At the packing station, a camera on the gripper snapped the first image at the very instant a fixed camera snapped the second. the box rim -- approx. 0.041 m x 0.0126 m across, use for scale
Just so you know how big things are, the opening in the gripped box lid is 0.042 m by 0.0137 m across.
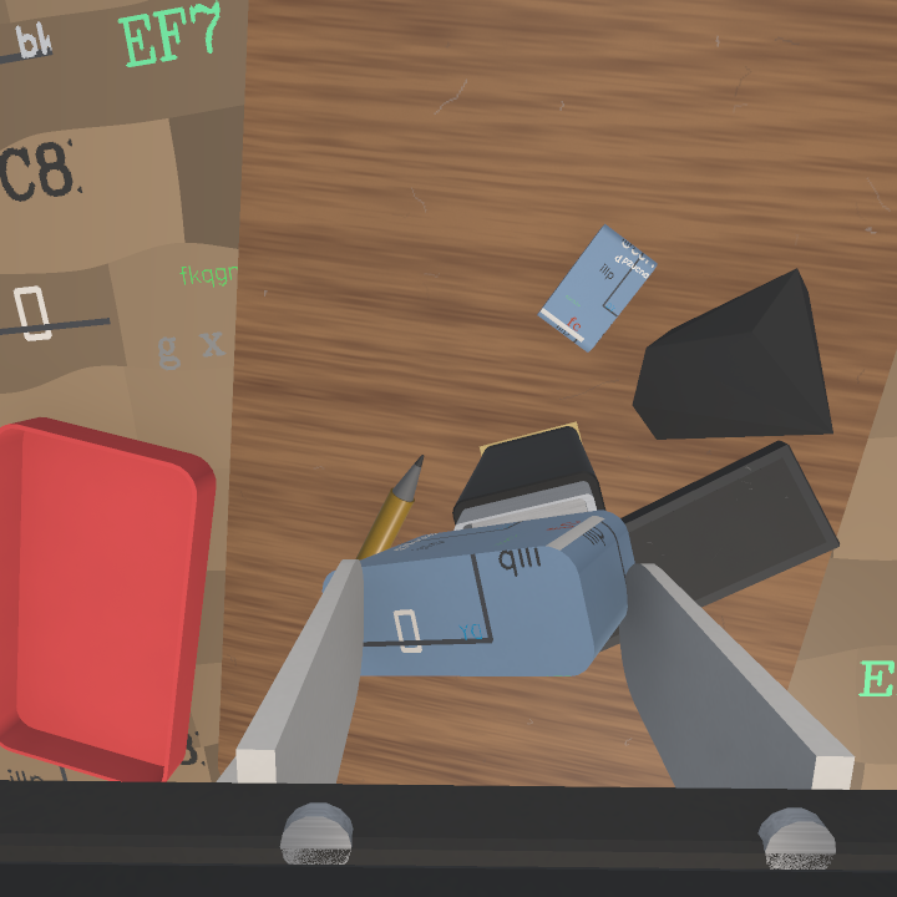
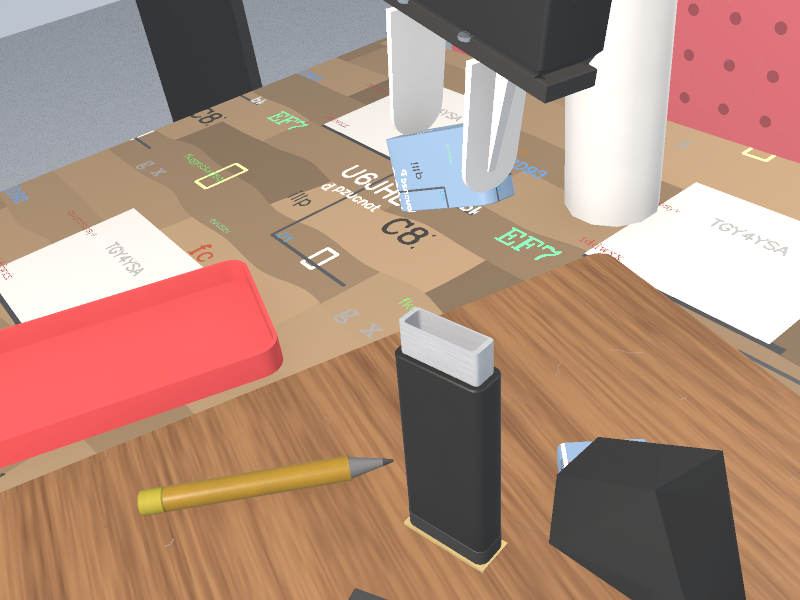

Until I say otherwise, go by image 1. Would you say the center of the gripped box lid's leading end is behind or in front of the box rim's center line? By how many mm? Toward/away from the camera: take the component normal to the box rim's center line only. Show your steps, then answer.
Image 1: leading end at (514,569), box rim at (526,530)
Image 2: leading end at (456,202), box rim at (445,329)
Let g be the gap along the axis, d the offset away from image 1's camera, and s the offset to the right in image 1
s ≈ -1.9 mm
In image 1 it looks 7.8 mm out along the axis: 0.3 g + 0.95 d + 0.02 s = 7.8
In image 2 it looks 47.7 mm out along the axis: 0.8 g - 0.3 d - 0.51 s = 47.7
Solving: g = 55.0 mm, d = -9.1 mm
Answer: 9.1 mm in front
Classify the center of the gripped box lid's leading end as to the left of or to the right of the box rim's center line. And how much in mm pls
1.9 mm left
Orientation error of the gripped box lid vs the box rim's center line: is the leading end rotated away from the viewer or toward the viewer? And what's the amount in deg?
2 deg away
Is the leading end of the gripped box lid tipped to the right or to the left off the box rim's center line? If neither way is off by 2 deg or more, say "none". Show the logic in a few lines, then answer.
Leading end at (514,569)
20 mm back along its center line: (465,601)
If it were straight, that would be at (509,614)
The difference has a component of 44.6 px to the left
At about 6.14 px/mm, that's 44.6 / 6.14 = 7.3 mm
Its rear end leans asin(7.3 / 20) = 21° that way, so its leading end points to the right
Answer: right
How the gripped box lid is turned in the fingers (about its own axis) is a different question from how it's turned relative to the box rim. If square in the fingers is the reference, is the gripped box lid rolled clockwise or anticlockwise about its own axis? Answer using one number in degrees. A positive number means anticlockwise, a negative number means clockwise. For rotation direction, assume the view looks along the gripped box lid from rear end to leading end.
15
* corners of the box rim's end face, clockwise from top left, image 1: (452,525), (592,492), (603,534), (464,565)
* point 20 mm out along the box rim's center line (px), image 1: (524,553)
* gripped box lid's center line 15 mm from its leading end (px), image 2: (448,163)
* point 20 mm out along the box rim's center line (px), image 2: (443,289)
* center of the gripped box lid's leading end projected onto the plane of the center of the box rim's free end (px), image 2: (460,320)
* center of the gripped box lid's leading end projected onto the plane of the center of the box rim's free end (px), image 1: (522,499)
